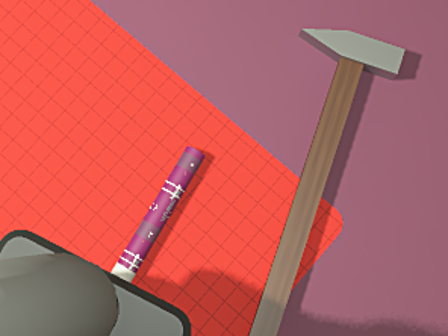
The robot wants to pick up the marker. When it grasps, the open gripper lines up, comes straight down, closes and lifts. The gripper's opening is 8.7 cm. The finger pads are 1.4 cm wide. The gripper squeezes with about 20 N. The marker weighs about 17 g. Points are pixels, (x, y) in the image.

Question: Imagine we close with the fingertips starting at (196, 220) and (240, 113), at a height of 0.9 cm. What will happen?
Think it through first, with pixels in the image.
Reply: Way in: clear.
Between the pads: nothing. They close 0.5 cm to the side of it.
Answer: The fingers miss it, and close on air.
